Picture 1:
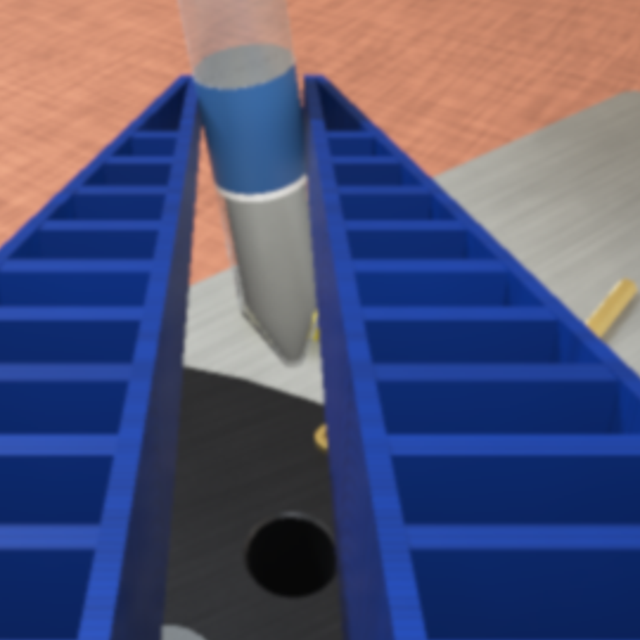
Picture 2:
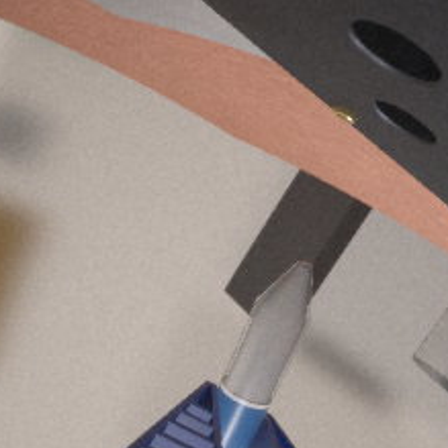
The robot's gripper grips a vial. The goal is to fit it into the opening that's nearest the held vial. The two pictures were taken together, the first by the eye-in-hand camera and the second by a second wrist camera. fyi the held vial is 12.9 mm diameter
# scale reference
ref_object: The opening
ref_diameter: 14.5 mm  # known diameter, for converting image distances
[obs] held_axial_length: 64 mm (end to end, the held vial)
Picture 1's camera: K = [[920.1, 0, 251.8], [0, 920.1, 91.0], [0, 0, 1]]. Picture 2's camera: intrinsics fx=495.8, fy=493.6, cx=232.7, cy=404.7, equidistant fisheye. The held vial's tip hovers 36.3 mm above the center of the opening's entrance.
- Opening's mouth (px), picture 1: [291, 552]
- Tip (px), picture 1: [293, 359]
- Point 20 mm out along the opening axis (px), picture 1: [293, 463]
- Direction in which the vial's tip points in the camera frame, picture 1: [0.15, 0.89, 0.43]
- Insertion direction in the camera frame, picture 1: [0.01, 0.90, 0.44]
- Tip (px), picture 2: [306, 263]
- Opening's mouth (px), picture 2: [404, 123]
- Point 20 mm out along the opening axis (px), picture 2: [352, 201]
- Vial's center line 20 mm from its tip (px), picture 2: [268, 344]
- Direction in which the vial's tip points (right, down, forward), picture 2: [0.38, -0.82, -0.43]
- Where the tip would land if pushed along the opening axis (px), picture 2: [398, 125]
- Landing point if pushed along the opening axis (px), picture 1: [290, 528]
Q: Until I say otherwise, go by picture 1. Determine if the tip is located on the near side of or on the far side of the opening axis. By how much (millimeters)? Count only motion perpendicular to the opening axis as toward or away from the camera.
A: Far side, 5 mm
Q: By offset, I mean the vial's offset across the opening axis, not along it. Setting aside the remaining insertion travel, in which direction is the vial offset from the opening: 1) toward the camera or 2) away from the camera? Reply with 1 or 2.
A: 2
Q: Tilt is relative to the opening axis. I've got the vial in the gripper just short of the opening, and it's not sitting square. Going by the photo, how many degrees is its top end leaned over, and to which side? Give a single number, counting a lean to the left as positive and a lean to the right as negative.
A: 8°
